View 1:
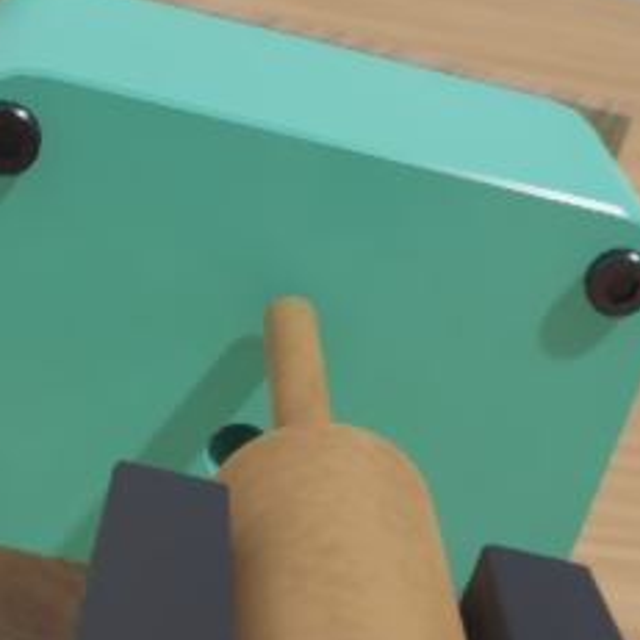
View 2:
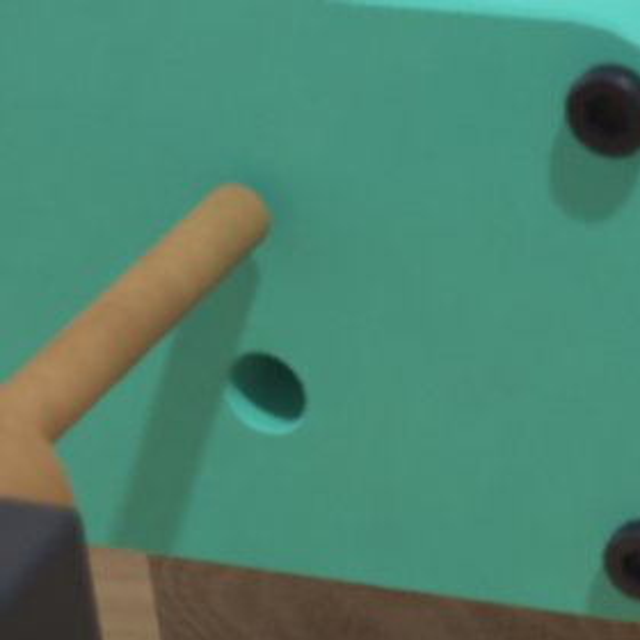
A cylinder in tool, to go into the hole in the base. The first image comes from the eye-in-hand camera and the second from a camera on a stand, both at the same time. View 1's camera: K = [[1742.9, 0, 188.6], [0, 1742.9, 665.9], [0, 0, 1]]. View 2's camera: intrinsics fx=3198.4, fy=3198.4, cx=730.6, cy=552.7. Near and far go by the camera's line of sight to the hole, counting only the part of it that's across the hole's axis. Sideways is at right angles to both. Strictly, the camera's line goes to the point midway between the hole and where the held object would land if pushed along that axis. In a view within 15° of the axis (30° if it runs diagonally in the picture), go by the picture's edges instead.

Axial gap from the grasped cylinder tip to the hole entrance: 1.4 mm
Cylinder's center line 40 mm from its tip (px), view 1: x=320, y=577
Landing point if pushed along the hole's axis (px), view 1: x=288, y=313
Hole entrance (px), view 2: x=265, y=392
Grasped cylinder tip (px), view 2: x=238, y=215
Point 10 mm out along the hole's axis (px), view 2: x=193, y=469
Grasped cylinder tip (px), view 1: x=289, y=320
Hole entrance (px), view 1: x=239, y=454
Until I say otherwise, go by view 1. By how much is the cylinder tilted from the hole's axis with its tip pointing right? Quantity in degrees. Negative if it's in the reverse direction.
0
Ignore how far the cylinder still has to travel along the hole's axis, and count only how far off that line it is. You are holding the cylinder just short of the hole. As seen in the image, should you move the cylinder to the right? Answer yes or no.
No
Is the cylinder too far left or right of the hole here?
right
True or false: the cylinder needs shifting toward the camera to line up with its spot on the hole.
False
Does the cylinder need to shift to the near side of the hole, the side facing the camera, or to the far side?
far
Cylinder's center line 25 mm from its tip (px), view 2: x=35, y=408
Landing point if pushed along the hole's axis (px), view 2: x=248, y=206
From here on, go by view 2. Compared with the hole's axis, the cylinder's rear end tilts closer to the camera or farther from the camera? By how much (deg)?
0°
